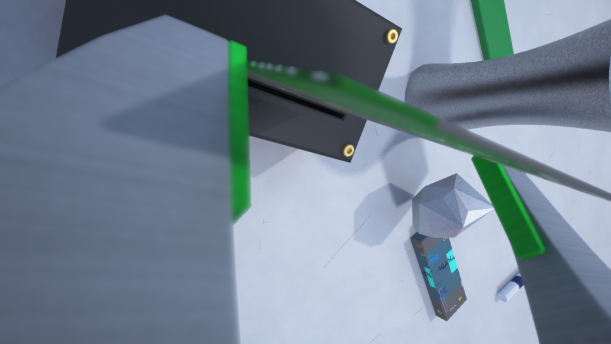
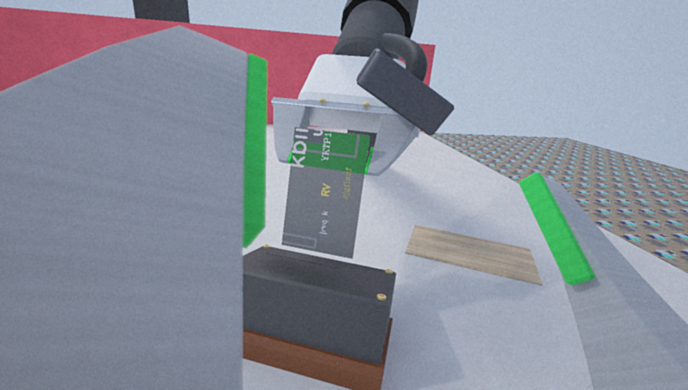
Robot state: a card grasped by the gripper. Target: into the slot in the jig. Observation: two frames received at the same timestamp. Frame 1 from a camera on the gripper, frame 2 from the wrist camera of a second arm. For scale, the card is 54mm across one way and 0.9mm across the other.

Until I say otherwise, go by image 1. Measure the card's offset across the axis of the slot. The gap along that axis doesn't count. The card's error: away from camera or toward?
Toward the camera.
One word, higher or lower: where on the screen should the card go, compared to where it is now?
lower
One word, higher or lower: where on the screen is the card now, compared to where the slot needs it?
higher
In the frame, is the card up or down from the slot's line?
It's up from the line in the frame.
